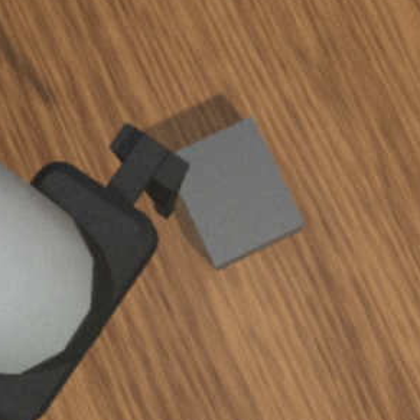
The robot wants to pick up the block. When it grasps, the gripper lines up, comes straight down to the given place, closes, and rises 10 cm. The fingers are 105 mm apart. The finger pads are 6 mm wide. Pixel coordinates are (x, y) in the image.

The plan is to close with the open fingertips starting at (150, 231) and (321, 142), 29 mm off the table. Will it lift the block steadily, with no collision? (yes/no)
yes
